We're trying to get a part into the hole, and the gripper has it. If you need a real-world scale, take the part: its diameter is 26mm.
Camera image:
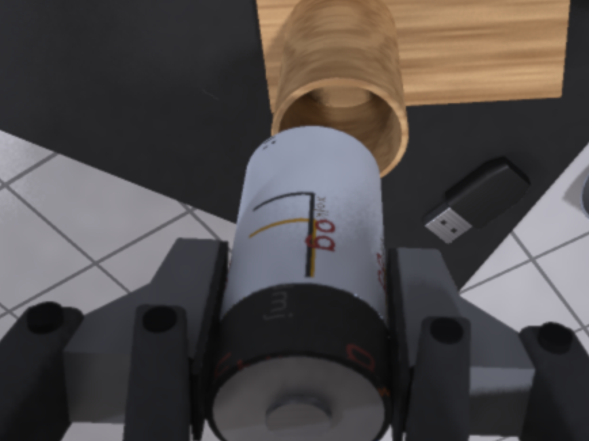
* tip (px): (313, 179)
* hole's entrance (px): (340, 136)
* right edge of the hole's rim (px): (401, 138)
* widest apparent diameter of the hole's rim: 124 px
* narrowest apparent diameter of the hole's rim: 100 px
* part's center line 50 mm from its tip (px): (299, 414)
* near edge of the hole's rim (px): (342, 84)
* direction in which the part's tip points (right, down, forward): [-0.01, -0.49, 0.87]
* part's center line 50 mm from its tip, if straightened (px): (300, 415)
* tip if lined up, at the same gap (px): (339, 206)
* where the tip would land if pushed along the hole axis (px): (317, 112)
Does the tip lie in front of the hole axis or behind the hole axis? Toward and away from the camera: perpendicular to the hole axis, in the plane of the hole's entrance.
in front
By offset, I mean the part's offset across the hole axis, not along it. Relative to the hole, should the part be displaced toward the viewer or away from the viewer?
Away from the viewer
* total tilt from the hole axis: 0 degrees
